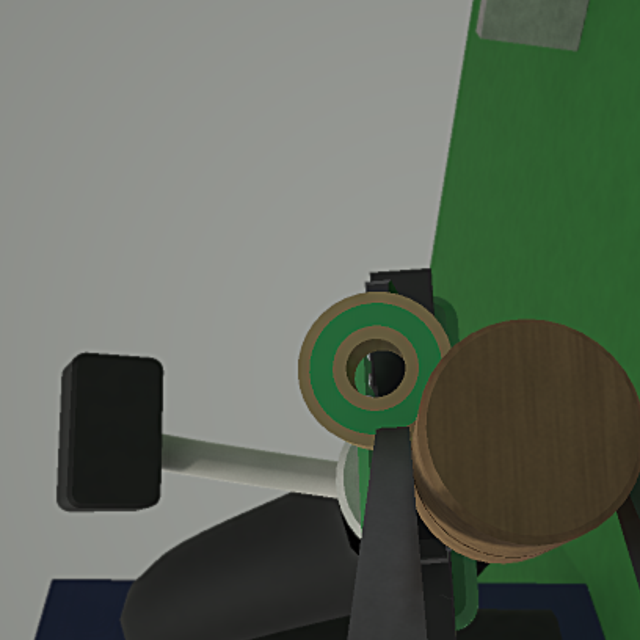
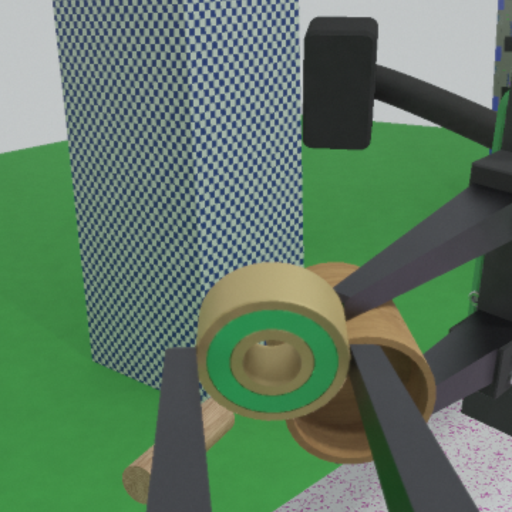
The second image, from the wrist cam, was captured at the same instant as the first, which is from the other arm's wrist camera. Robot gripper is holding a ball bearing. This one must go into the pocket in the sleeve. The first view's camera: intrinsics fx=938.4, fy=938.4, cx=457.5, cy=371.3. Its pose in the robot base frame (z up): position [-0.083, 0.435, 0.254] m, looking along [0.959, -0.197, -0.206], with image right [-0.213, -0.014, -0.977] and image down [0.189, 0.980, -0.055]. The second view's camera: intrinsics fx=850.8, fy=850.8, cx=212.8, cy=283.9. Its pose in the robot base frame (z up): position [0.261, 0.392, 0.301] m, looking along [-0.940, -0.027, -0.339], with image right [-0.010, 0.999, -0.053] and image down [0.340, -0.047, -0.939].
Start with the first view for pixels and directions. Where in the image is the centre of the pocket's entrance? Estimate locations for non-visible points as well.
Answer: (499, 470)

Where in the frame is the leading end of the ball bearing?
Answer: (375, 367)

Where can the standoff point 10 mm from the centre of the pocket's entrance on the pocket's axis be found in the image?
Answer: (493, 478)

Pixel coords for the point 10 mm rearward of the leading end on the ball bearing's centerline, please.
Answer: (380, 375)

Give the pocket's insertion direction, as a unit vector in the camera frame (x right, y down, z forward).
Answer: [0.09, -0.27, -0.96]

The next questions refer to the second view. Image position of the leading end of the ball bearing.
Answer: (271, 324)

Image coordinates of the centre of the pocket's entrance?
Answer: (360, 403)

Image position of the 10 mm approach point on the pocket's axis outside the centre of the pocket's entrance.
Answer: (370, 429)

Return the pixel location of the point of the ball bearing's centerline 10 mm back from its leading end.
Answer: (271, 353)

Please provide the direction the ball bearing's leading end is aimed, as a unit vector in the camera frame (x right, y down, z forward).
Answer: [0.05, -0.55, 0.83]

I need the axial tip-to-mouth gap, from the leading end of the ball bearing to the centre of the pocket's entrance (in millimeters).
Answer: 2.6 mm

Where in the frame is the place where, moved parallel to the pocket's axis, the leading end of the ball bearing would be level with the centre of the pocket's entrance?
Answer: (269, 317)

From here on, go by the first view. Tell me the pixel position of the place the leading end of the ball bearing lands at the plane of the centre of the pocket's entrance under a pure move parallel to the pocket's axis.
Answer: (375, 364)

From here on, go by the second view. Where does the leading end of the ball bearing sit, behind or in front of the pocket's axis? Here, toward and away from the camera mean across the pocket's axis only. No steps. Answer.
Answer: in front

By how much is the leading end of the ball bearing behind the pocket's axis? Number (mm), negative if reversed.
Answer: -28.5

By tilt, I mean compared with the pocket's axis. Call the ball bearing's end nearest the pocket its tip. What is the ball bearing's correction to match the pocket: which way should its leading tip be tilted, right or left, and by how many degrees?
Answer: Left, 8 degrees

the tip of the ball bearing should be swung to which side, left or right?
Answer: left

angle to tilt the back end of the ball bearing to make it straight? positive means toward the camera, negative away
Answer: +4°

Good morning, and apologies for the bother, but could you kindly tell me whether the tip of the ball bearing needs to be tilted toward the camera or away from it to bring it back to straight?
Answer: Away

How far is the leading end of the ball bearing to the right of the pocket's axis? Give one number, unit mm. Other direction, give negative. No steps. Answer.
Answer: -12.8

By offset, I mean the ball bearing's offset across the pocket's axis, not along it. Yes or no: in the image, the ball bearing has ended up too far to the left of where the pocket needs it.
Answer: Yes

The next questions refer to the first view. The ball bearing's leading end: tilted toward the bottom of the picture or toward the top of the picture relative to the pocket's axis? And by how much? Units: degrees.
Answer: down, 7 degrees

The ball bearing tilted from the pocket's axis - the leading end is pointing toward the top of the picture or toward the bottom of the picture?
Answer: down
